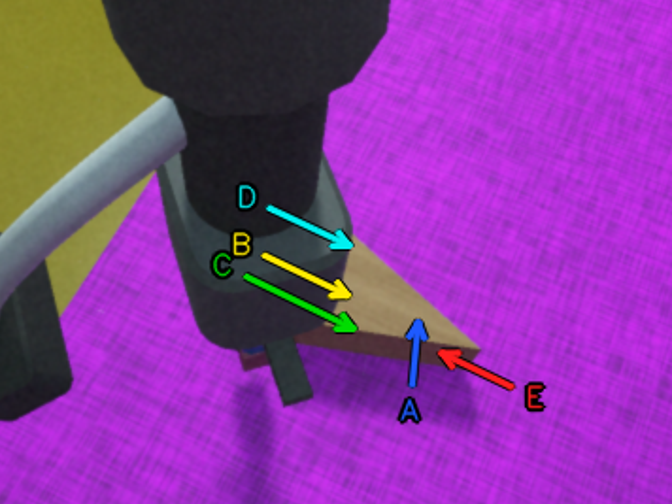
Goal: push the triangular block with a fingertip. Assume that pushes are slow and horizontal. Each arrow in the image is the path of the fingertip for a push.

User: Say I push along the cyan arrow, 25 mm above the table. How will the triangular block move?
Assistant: It slides, and turns clockwise by about 20° (seen from above).
